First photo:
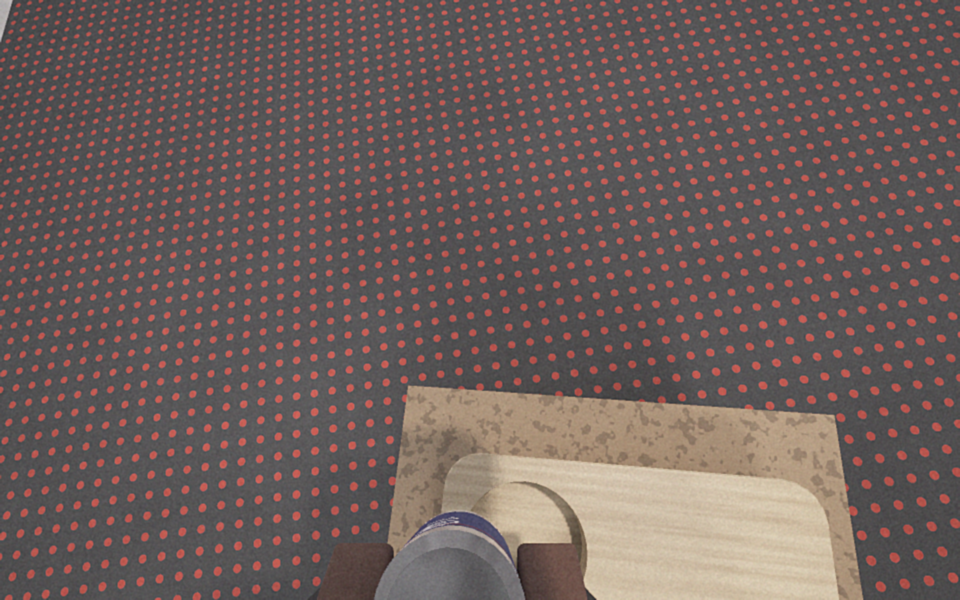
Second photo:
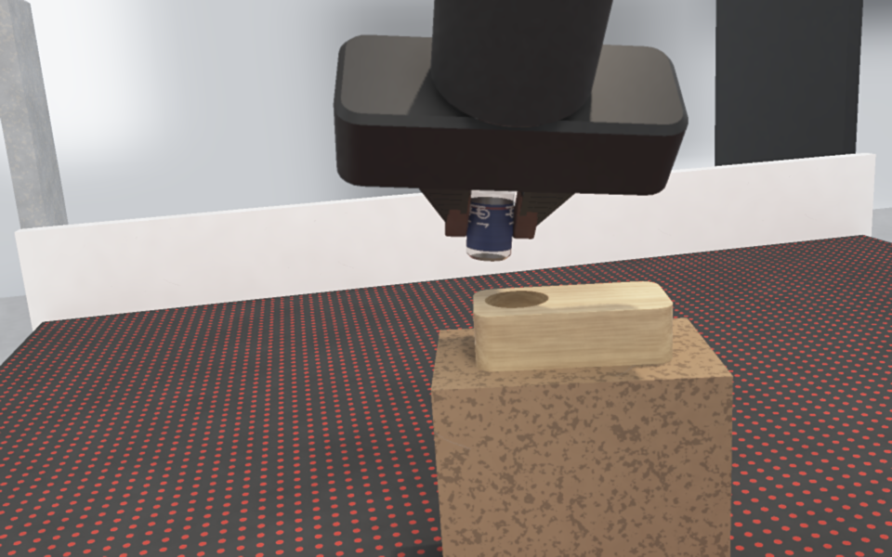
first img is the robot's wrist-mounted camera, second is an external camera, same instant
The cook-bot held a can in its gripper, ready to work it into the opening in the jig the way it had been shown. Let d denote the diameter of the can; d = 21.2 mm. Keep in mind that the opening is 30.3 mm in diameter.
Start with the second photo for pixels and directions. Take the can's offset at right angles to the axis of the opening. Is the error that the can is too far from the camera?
No

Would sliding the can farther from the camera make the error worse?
No

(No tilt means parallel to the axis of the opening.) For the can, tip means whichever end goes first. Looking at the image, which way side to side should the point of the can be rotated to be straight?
Right

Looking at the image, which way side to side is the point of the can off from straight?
Left

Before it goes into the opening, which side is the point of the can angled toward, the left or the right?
It's angled toward the left.

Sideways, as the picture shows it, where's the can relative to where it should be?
Too far left

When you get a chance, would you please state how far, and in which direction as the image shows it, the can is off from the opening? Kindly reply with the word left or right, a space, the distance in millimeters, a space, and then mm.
left 12.3 mm

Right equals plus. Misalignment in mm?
-12.3 mm
